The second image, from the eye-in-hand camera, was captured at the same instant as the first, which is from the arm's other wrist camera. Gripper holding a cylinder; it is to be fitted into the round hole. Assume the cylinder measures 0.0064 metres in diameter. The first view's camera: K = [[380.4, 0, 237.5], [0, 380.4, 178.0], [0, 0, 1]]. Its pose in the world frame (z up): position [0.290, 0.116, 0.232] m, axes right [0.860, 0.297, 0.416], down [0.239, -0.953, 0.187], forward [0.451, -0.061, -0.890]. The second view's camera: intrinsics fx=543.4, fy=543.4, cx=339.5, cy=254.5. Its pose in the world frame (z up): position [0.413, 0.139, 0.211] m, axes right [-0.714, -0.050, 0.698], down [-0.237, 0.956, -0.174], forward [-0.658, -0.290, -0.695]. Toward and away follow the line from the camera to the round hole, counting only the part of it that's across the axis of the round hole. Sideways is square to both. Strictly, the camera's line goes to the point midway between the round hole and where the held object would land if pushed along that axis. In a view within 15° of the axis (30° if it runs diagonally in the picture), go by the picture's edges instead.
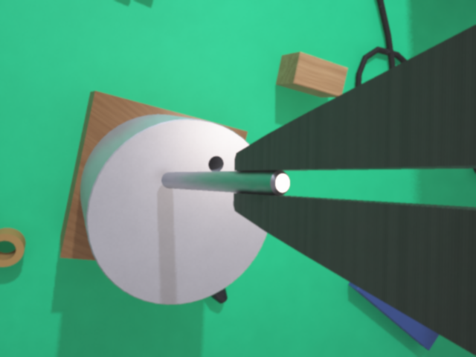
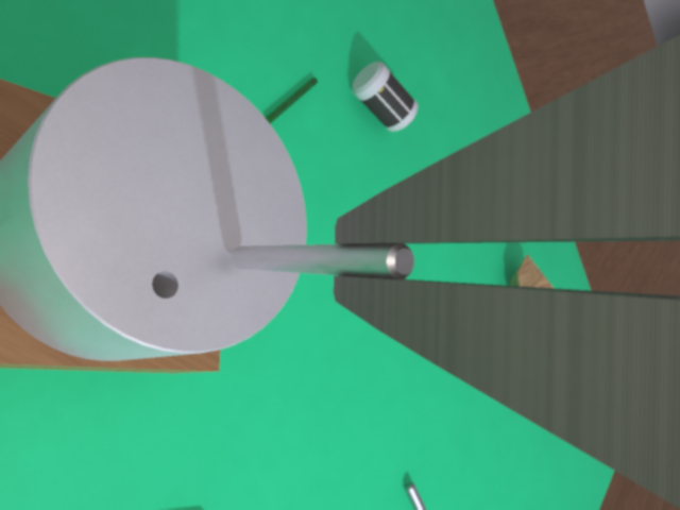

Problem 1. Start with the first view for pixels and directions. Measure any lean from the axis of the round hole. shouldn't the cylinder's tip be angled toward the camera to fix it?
no
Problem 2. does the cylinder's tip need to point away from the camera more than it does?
yes
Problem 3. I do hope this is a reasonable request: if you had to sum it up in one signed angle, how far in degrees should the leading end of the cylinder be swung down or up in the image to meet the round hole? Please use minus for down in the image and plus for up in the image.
+14°
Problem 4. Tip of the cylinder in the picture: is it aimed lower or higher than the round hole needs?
lower
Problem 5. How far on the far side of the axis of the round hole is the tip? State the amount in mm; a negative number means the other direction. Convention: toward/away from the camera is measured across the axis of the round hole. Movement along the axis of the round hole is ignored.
-15.9
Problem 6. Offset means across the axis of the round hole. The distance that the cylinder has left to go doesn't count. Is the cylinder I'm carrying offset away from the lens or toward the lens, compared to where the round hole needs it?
It's offset toward the lens.
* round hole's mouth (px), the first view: (216, 164)
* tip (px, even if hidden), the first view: (168, 180)
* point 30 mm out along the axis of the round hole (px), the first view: (247, 177)
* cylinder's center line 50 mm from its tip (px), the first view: (242, 182)
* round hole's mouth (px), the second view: (165, 284)
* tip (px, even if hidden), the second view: (240, 257)
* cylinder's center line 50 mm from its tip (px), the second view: (346, 260)
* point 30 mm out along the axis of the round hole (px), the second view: (232, 265)
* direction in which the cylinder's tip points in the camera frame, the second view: [-0.57, -0.01, 0.82]
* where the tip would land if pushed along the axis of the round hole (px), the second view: (233, 259)
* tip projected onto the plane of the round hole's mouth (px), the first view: (166, 178)
